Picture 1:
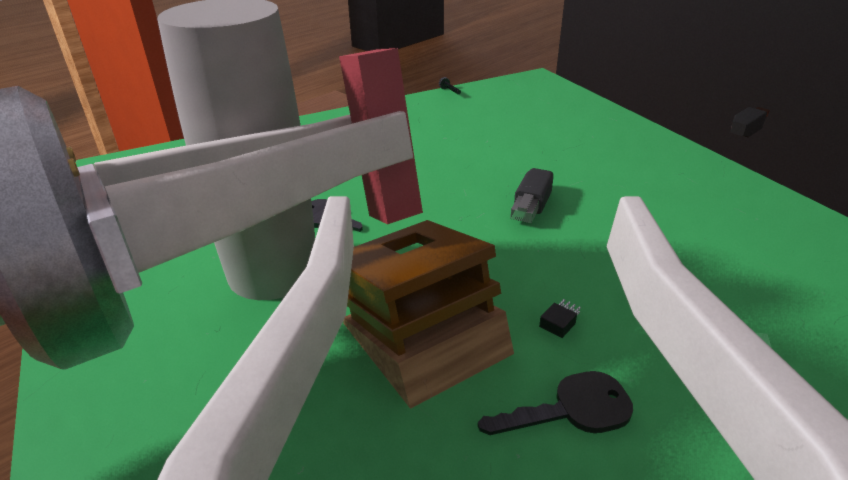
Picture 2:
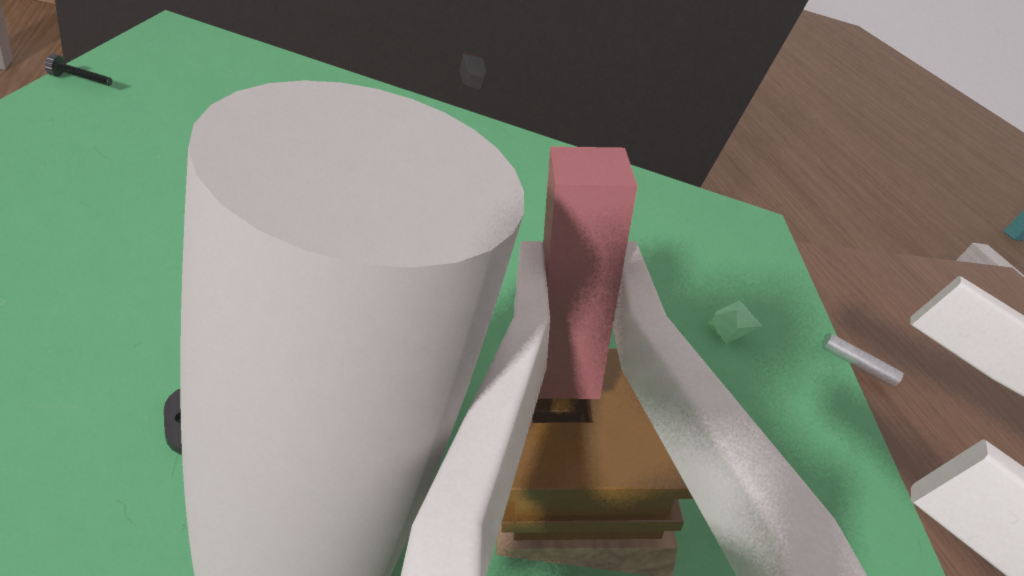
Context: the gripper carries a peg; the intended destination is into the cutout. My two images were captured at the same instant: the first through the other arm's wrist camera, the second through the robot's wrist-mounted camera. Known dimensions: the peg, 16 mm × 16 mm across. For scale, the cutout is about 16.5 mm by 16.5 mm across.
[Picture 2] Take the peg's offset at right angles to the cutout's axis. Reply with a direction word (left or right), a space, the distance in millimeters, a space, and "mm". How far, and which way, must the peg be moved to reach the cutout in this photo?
left 0.9 mm
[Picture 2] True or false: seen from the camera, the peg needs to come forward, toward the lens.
False
